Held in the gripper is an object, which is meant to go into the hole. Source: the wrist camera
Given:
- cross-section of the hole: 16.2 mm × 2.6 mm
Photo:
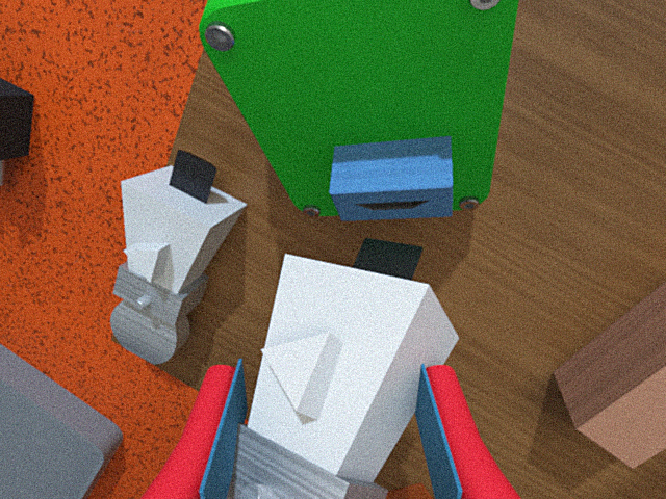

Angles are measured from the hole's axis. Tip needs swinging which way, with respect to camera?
Away from the camera.
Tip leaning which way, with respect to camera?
Toward the camera.
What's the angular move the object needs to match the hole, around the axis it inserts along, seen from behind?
12 degrees clockwise
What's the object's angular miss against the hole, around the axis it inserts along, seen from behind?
12 degrees counterclockwise
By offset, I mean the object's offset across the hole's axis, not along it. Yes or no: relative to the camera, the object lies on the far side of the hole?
No
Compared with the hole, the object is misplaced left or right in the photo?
Right
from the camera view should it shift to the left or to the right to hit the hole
to the left
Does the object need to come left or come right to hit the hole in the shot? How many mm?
Left, 1.0 mm
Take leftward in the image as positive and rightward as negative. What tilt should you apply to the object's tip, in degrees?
18°
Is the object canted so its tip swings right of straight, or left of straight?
Right
